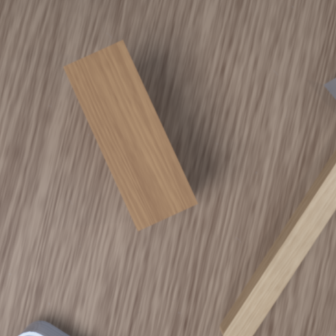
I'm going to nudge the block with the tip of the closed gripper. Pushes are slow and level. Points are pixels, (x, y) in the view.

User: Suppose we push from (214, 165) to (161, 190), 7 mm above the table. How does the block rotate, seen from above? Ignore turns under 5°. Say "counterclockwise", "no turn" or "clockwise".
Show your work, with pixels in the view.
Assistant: In the view, it goes mostly left.
The center of mass is at (133, 140).
The push's line passes below the center of mass.
Pushing left, below the center of mass, turns it clockwise.
Answer: clockwise
